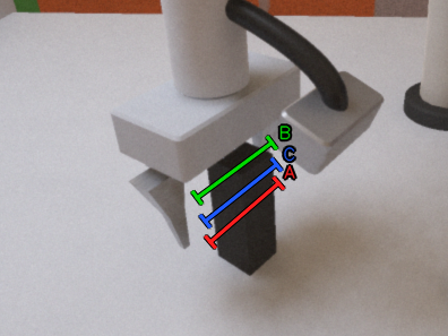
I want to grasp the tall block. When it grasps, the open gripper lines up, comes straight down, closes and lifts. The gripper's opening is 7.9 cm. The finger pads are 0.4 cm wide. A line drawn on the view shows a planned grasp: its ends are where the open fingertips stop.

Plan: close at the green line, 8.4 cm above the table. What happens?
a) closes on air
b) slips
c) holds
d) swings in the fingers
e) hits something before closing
c
